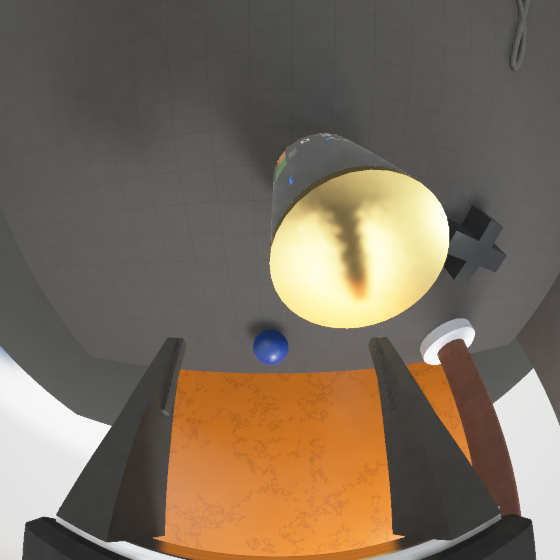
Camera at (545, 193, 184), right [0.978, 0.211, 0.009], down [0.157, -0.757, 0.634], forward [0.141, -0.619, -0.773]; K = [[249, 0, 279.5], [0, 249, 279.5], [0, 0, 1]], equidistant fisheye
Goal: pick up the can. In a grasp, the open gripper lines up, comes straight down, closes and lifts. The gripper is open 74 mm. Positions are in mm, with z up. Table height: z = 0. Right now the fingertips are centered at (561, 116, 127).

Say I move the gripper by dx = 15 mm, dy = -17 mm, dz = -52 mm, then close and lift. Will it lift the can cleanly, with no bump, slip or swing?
No
